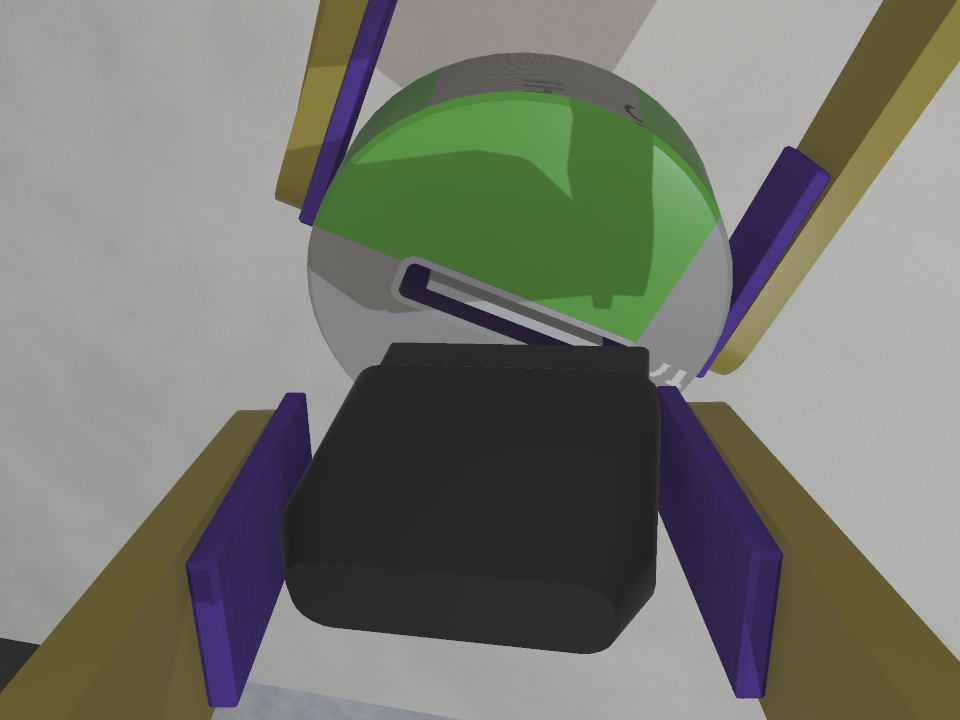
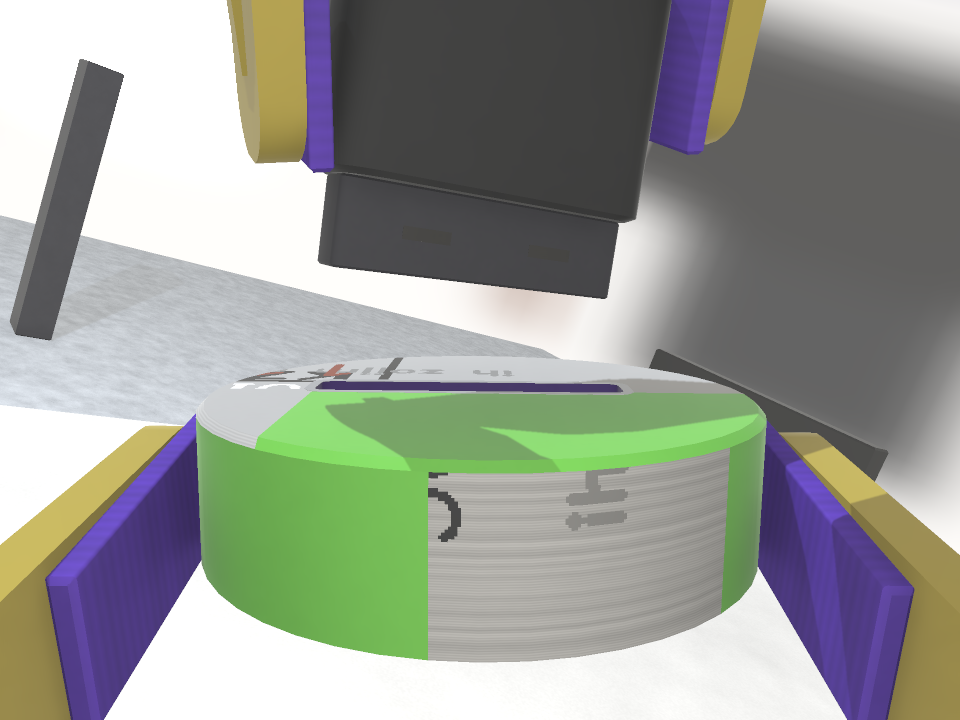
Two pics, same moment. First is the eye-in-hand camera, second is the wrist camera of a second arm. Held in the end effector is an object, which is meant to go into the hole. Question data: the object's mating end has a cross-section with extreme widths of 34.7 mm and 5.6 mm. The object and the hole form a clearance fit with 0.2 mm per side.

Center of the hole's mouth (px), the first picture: (515, 321)
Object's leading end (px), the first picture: (516, 361)
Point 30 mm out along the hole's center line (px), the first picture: (504, 468)
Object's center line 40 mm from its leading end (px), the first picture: (445, 605)
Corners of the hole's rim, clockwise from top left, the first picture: (410, 260), (632, 348), (613, 376), (396, 293)
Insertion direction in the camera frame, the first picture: [0.08, -0.61, 0.79]
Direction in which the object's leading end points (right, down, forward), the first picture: [0.20, -0.57, 0.80]
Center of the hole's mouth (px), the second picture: (469, 386)
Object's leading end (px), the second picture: (472, 282)
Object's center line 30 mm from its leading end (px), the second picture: (511, 2)
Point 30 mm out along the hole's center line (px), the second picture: (471, 120)
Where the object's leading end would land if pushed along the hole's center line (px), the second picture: (471, 390)
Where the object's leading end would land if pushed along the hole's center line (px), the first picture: (519, 309)
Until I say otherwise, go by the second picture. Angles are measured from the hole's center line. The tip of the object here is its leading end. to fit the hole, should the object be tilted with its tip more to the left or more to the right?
right
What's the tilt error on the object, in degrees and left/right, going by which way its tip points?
7.4° left
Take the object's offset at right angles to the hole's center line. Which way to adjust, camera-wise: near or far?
Far.
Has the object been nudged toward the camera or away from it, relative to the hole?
Toward it
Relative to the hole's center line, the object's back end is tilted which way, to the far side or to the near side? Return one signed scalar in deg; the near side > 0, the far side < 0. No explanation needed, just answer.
-0.3
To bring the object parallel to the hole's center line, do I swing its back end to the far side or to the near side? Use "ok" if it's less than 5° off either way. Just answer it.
ok
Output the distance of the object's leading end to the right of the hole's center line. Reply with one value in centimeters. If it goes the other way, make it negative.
0.03
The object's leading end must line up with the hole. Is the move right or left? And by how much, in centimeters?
Left, 0.03 cm
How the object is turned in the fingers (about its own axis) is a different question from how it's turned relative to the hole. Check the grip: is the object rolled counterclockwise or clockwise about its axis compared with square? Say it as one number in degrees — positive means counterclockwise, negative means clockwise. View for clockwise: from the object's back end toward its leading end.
5.8
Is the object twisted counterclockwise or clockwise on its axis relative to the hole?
Counterclockwise
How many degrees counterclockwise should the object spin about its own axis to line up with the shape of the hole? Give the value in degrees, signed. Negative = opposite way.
-29.3
